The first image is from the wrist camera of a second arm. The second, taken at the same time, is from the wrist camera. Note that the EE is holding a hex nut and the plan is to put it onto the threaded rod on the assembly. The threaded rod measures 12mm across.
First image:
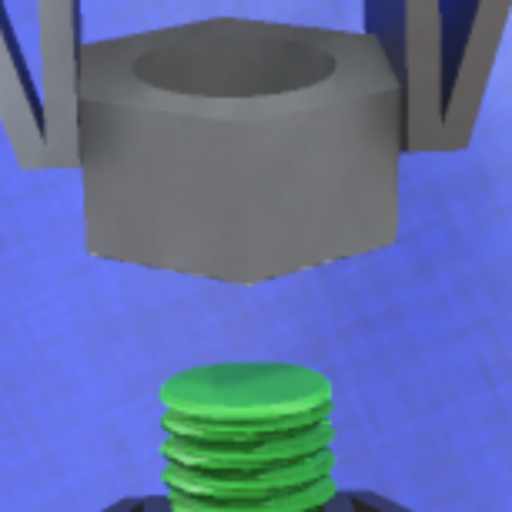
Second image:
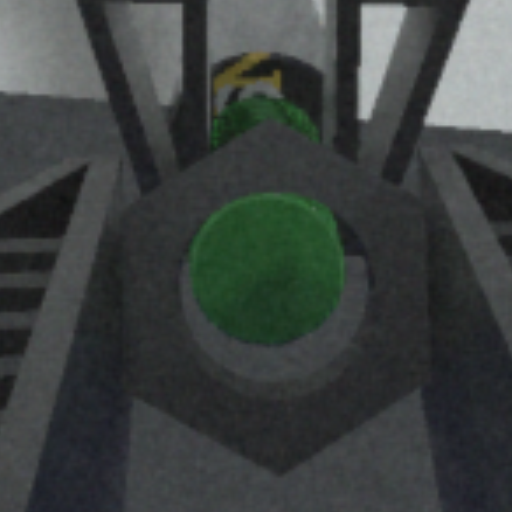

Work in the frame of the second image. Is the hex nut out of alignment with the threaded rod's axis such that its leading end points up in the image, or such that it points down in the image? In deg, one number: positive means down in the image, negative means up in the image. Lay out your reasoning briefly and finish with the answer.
Leading end at [274, 285]
10 mm back along its center line: [274, 294]
If it were straight, that would be at [276, 325]
The difference has a component of 30.6 px up in the image
At about 15.71 px/mm, that's 30.6 / 15.71 = 1.9 mm
Its back end leans asin(1.9 / 10) = 11° that way, so its leading end points down in the image
Answer: 11
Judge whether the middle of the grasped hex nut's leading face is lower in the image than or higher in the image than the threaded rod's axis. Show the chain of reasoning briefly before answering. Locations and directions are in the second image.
Leading end at [274, 285], threaded rod at [267, 271]
Gap along the axis ≈ 11.6 mm
Pushed straight on, it lands at [271, 245]
Its miss has a component of 25.1 px up in the image
Scale that way ≈ 13.33 px/mm
Offset = 25.1 / 13.33 = 1.9 mm
Answer: higher
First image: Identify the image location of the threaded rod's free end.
[245, 383]
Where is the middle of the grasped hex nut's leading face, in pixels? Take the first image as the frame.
[236, 217]
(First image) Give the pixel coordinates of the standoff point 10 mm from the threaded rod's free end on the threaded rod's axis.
[241, 235]
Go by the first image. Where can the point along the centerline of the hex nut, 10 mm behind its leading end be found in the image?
[234, 68]
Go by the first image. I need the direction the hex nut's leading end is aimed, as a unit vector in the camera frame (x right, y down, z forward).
[0.02, 0.92, 0.39]
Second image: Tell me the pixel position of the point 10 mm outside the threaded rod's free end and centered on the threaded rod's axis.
[268, 306]
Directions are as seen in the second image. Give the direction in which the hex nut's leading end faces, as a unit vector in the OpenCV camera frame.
[-0.02, 0.15, 0.99]
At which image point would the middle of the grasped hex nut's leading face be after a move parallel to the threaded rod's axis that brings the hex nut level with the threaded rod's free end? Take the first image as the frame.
[241, 391]
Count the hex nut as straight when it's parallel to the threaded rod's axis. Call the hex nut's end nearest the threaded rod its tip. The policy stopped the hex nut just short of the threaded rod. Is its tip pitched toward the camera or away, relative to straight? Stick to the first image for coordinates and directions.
Its tip is pitched away from the camera.
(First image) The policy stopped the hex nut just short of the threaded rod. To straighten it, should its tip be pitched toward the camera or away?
Its tip should be pitched toward the camera.
